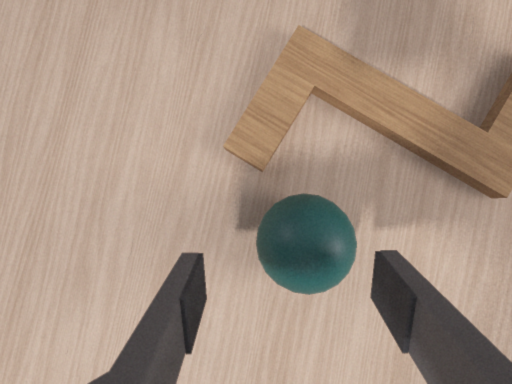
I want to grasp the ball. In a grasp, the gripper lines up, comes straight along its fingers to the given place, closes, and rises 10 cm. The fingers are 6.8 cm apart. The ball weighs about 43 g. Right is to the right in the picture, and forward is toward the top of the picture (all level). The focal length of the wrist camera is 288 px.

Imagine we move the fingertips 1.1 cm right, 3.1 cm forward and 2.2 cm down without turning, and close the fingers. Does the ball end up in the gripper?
No

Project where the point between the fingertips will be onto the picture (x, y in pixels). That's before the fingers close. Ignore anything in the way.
[305, 201]
